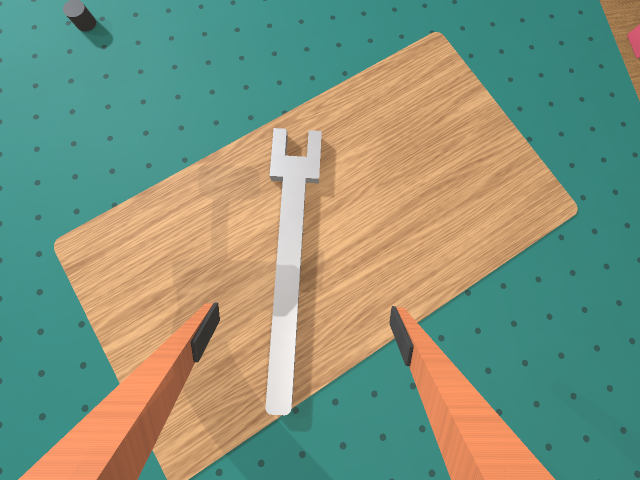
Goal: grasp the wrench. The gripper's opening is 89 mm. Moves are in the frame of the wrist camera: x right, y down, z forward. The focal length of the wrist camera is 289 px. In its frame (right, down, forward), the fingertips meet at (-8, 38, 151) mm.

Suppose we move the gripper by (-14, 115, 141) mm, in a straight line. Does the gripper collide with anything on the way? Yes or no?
Yes
